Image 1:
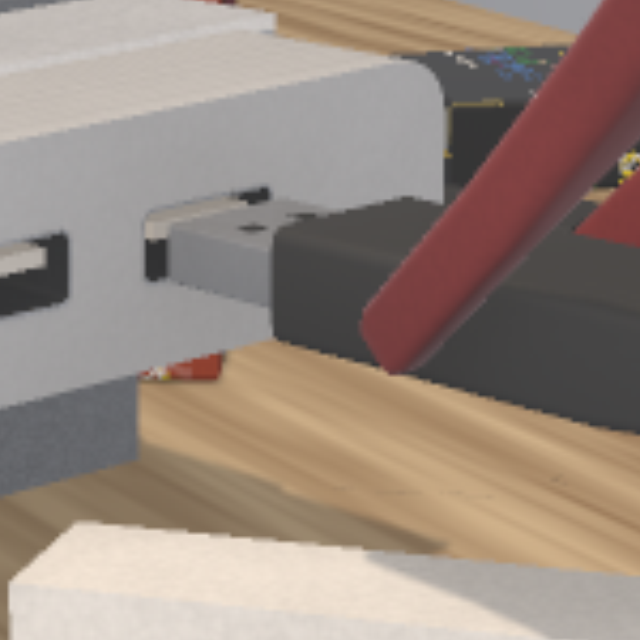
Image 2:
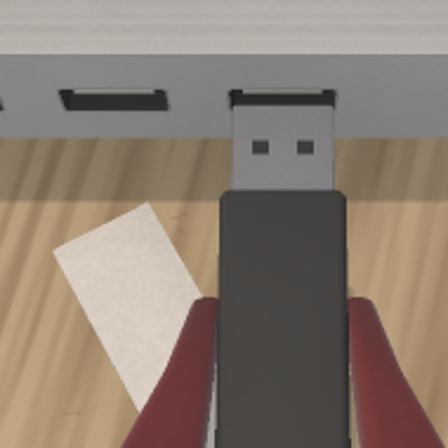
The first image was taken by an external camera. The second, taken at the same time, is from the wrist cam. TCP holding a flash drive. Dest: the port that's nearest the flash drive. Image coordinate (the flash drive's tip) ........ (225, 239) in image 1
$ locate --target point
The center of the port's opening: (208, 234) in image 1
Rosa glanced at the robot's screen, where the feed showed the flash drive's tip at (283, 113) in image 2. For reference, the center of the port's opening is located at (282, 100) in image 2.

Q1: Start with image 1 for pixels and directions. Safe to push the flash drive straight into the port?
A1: Yes. It's lined up and straight, so slide it straight in.
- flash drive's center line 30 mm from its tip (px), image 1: (525, 312)
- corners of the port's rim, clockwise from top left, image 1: (145, 214), (270, 186), (269, 253), (145, 283)
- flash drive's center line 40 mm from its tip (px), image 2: (282, 437)
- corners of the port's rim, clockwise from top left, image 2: (228, 89), (336, 89), (334, 111), (230, 111)
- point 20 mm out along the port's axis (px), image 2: (282, 253)
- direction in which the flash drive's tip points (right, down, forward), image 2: [0.00, -0.95, 0.31]
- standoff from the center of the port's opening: 1.8 mm
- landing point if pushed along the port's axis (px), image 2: (283, 100)
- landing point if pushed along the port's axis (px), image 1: (209, 235)
